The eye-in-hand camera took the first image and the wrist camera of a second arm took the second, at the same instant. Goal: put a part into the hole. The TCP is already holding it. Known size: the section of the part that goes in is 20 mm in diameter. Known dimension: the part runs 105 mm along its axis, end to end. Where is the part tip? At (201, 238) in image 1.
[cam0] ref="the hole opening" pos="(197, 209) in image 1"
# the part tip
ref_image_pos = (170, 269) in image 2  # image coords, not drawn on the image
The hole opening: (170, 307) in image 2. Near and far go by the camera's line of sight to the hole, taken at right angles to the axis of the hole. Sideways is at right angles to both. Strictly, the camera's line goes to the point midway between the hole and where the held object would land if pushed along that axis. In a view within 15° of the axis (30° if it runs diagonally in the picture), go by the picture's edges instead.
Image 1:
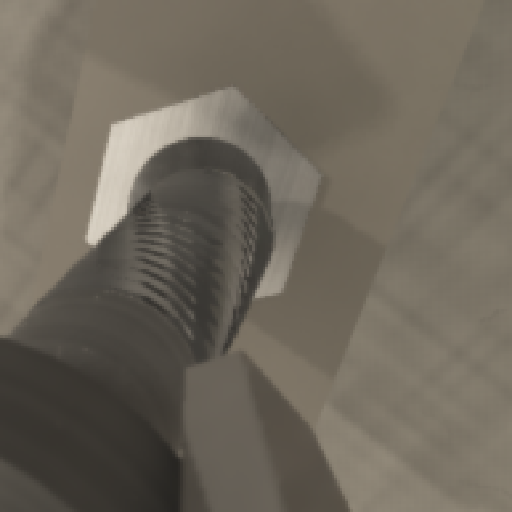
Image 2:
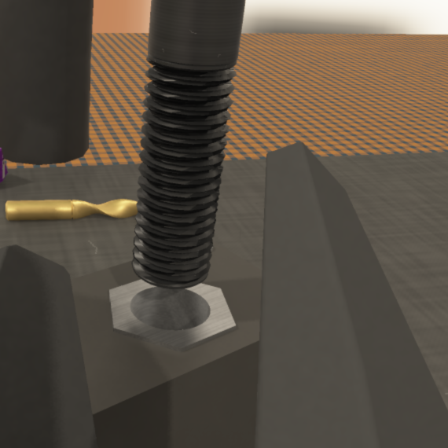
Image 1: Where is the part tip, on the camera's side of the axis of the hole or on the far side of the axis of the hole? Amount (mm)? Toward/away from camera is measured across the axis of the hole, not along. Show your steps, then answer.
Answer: Image 1: leading end at (201, 238), hole at (197, 209)
Image 2: leading end at (170, 269), hole at (170, 307)
Let g be the gap along the axis, d the offset away from image 1's camera, and s the offset to the right in image 1
s ≈ 2.5 mm
In image 1 it looks 3.0 mm out along the axis: 0.28 g + 0.96 d - 0.03 s = 3.0
In image 2 it looks 9.3 mm out along the axis: 0.84 g + 0.24 d + 0.48 s = 9.3
Solving: g = 9.5 mm, d = 0.4 mm
Final answer: 0.4 mm to the far side

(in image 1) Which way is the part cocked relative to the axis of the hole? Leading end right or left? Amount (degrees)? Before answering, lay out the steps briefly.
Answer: Leading end at (201, 238)
50 mm back along its center line: (108, 371)
If it were straight, that would be at (123, 375)
The difference has a component of 15.2 px left
At about 10.07 px/mm, that's 15.2 / 10.07 = 1.5 mm
Its tail end leans asin(1.5 / 50) = 2° that way, so its leading end points right
Final answer: 2 degrees right
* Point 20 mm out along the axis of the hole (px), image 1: (173, 248)
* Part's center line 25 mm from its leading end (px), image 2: (179, 178)
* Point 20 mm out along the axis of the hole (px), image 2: (175, 237)
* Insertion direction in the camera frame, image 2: [-0.04, 0.90, 0.44]
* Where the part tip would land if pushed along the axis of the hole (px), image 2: (167, 301)
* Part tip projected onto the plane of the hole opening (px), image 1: (211, 220)

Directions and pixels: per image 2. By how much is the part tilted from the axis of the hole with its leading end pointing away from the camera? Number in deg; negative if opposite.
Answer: 1
